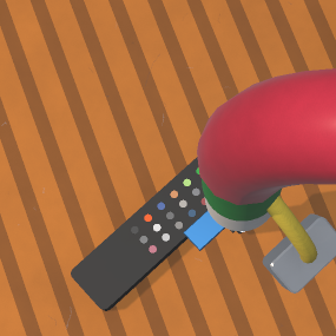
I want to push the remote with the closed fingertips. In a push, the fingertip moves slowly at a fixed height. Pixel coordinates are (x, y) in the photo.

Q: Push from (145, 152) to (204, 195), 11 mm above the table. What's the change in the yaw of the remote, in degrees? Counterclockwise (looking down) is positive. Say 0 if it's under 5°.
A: -22
